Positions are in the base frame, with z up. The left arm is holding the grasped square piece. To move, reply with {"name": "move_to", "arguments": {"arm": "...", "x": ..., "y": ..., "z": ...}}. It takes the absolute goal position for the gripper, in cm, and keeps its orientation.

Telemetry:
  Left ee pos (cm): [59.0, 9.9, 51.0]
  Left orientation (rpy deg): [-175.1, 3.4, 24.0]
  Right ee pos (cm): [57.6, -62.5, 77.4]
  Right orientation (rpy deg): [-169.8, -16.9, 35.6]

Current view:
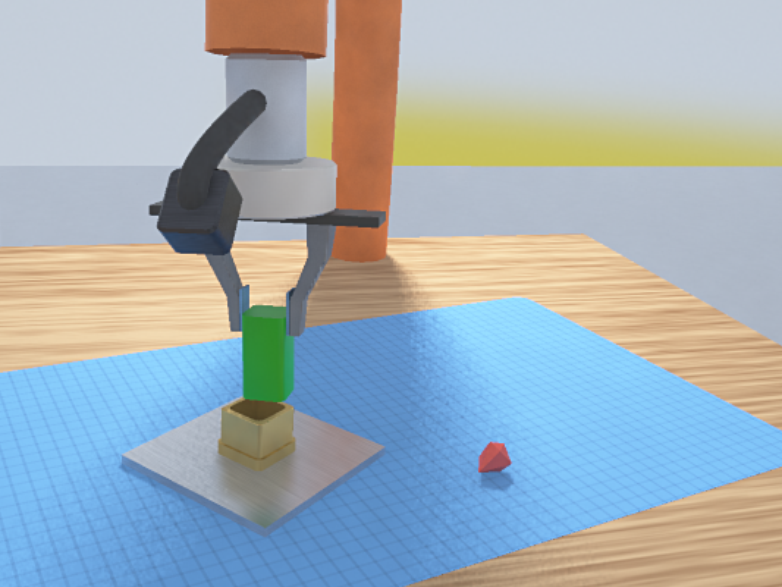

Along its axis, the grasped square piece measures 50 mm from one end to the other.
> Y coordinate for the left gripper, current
9.9
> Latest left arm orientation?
[-175.1, 3.4, 24.0]
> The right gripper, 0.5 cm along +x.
{"name": "move_to", "arguments": {"arm": "right", "x": 58.1, "y": -62.5, "z": 77.4}}
